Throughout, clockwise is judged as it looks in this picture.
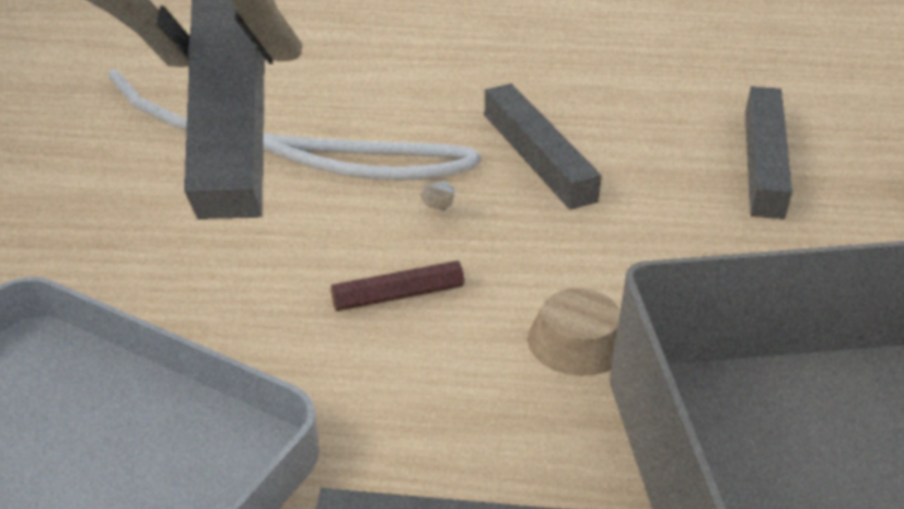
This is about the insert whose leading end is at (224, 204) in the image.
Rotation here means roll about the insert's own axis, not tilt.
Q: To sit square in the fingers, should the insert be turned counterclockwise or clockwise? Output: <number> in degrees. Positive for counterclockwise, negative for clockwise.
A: 15
